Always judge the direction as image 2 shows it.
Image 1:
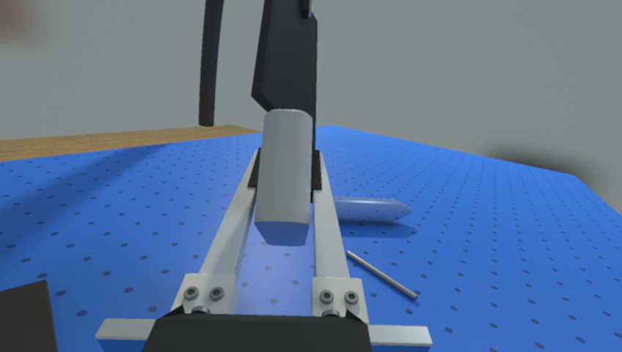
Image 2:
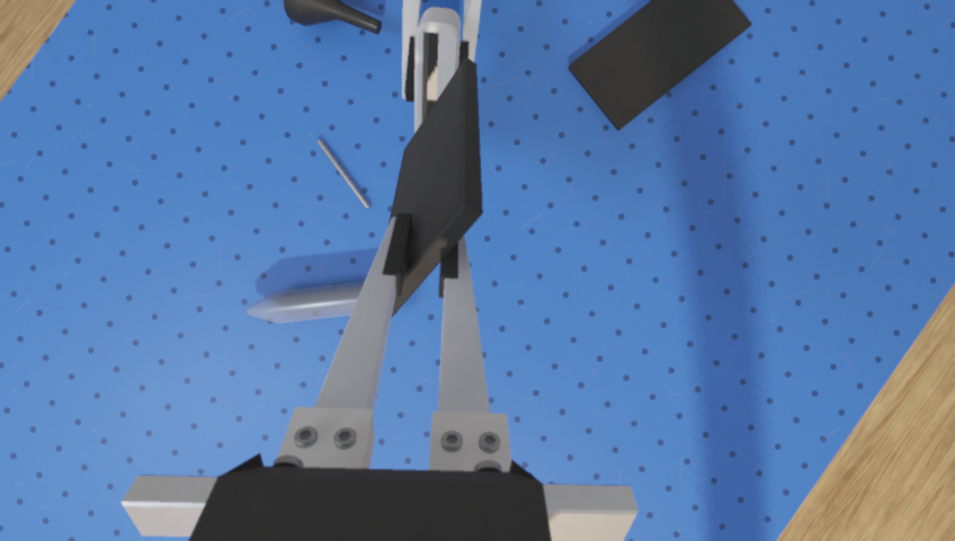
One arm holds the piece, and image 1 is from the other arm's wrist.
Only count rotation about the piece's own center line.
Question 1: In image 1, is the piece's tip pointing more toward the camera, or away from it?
Toward
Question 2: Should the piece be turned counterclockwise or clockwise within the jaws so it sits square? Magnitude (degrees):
Counterclockwise, 30°
